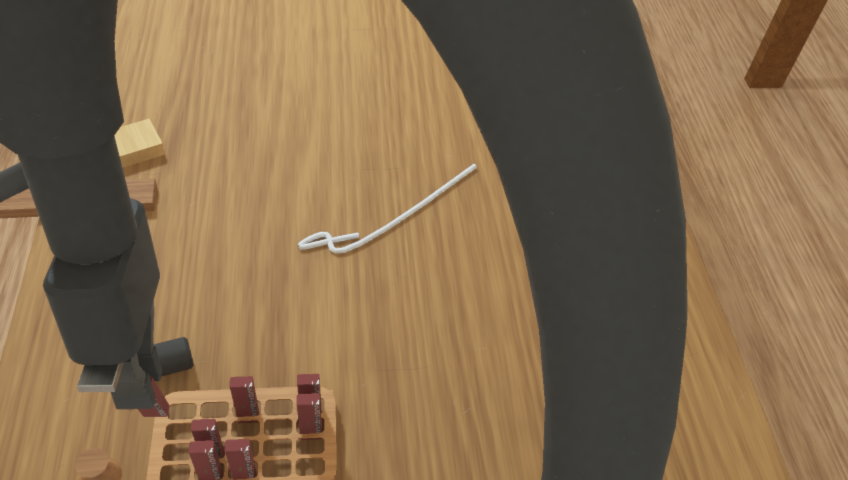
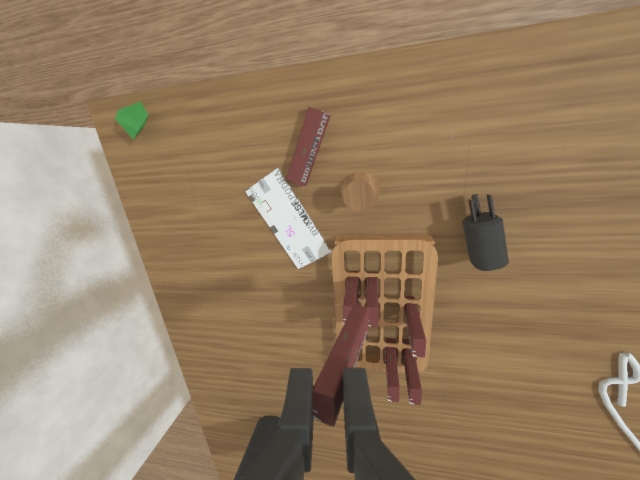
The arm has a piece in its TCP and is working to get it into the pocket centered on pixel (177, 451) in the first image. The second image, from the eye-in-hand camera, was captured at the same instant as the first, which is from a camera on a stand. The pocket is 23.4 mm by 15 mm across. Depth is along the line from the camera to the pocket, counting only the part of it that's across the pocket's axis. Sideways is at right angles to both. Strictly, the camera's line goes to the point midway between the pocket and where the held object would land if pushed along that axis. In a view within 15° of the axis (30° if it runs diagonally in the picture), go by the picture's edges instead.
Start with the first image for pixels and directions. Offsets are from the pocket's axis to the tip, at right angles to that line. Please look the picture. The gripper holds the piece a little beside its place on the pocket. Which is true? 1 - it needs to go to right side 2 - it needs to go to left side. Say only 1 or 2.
1
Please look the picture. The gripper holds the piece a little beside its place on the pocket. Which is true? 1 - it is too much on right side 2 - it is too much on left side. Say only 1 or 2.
2
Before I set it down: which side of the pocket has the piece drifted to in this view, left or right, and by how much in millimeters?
Left, 3.5 millimeters
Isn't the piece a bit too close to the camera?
Yes
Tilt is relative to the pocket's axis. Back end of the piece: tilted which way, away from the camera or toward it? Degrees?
Toward the camera, 11°
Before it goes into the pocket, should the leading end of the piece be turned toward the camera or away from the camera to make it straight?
toward
